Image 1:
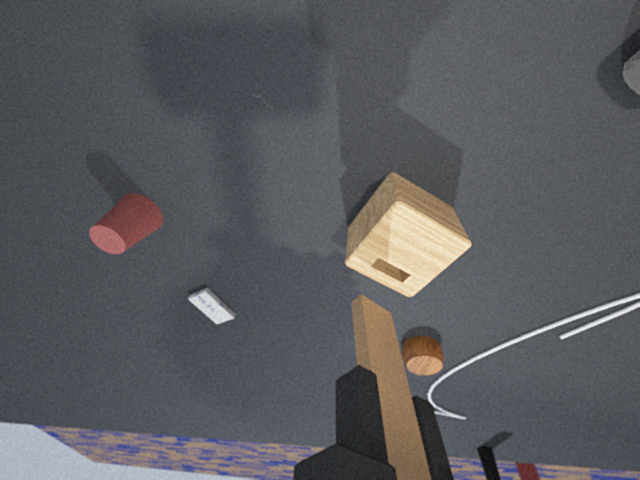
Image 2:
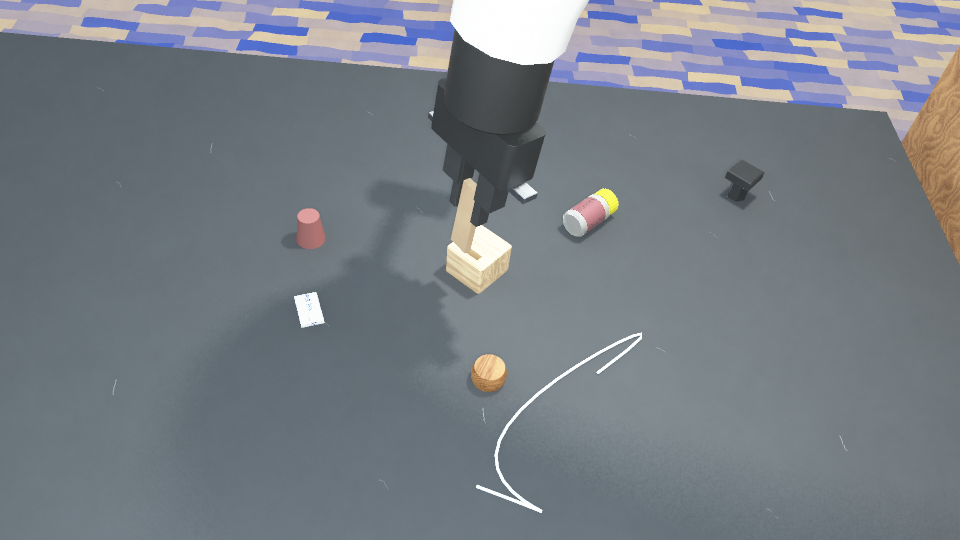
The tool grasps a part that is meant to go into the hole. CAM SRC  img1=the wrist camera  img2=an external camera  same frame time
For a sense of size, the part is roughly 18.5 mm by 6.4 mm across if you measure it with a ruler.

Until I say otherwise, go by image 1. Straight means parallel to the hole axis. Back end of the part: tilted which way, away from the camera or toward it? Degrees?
Toward the camera, 2°

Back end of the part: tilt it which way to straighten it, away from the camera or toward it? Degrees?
Away from the camera, 2°

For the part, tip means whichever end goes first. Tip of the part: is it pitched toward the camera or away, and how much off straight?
Away, 2°

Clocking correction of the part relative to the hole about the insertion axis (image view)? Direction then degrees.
CCW 9 deg

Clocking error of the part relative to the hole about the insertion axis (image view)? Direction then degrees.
CW 9 deg

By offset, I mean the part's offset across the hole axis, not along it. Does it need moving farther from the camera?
No.

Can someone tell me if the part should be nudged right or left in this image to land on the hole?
It should be nudged right.

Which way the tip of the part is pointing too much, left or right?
It points too much to the left.

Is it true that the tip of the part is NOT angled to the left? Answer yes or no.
no

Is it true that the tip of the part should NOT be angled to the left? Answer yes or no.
yes
